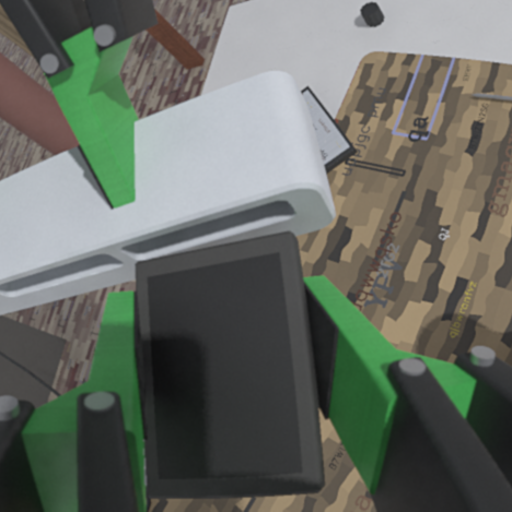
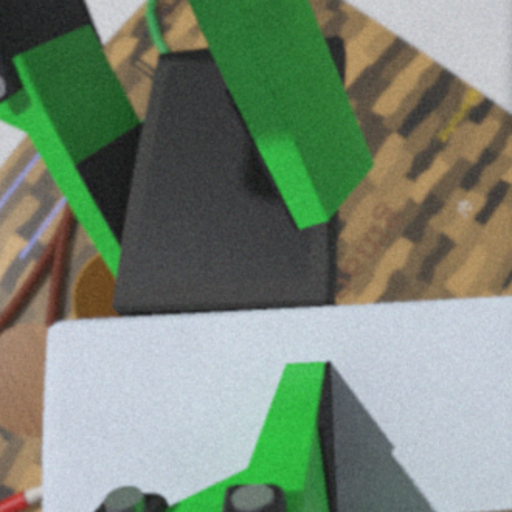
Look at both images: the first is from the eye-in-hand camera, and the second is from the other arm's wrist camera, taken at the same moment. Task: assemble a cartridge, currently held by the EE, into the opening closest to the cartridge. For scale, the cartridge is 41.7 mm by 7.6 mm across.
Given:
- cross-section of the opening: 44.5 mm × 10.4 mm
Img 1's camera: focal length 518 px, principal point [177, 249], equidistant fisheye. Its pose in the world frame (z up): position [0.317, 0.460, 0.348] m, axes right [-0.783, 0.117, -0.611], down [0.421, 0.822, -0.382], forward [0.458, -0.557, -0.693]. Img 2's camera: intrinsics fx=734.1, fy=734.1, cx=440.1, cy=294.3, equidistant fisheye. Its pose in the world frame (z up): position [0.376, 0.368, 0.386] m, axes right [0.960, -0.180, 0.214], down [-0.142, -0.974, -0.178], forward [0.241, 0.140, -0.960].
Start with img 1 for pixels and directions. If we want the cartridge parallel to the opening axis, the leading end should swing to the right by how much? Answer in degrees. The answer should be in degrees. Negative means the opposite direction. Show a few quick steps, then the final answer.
Leading end at [214, 249]
50 mm back along its center line: [231, 454]
If it were straight, that would be at [236, 454]
The difference has a component of 5.6 px to the left
At about 4.41 px/mm, that's 5.6 / 4.41 = 1.3 mm
Its rear end leans asin(1.3 / 50) = 1° that way, so its leading end points to the right
=> -1

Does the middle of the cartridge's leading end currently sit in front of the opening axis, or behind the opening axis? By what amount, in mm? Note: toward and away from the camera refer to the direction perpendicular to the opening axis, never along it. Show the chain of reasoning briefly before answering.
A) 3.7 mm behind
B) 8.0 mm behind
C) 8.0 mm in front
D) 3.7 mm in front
Img 1: leading end at [214, 249], opening at [205, 232]
Img 2: leading end at [220, 314], opening at [215, 326]
Let g be the gap along the axis, d the offset away from img 1's camera, and s the offset to the right in img 1
s ≈ 1.6 mm
In img 1 it looks 4.5 mm out along the axis: 0.91 g + 0.42 d = 4.5
In img 2 it looks 2.1 mm out along the axis: 0.97 g - 0.21 d - 0.15 s = 2.1
Solving: g = 3.2 mm, d = 3.7 mm
=> A

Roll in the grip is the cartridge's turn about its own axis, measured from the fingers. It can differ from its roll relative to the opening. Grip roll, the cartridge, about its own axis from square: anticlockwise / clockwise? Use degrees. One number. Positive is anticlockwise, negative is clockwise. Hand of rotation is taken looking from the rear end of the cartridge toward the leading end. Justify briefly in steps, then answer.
Across its leading end, its midline runs from [142, 264] to [292, 234]
Square in the fingers, that would run from [133, 253] to [291, 245]
So it's rolled about 25° anticlockwise
=> 25

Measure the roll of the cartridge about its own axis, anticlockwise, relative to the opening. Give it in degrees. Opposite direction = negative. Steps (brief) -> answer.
Across its leading end, its midline runs from [142, 264] to [292, 234]
Matched to the opening, that would run from [145, 265] to [290, 232]
So it's rolled about 4° clockwise
=> -4

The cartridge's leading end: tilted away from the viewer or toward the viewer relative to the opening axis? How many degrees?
4° toward

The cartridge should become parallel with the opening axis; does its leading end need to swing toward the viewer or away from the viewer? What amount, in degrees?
4° away
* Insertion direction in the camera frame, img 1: [-0.08, -0.91, 0.40]
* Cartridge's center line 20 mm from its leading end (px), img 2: [229, 215]
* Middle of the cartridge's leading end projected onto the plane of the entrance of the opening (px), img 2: [220, 332]
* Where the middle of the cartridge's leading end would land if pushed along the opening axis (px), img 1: [212, 238]

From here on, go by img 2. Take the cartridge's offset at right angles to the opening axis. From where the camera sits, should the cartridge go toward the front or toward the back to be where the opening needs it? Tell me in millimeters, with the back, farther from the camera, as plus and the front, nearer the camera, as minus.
-4.0 mm

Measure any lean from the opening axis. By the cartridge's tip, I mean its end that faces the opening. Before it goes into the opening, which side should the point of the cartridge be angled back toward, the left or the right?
It should be angled back toward the right.

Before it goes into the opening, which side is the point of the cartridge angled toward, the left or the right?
It's angled toward the left.
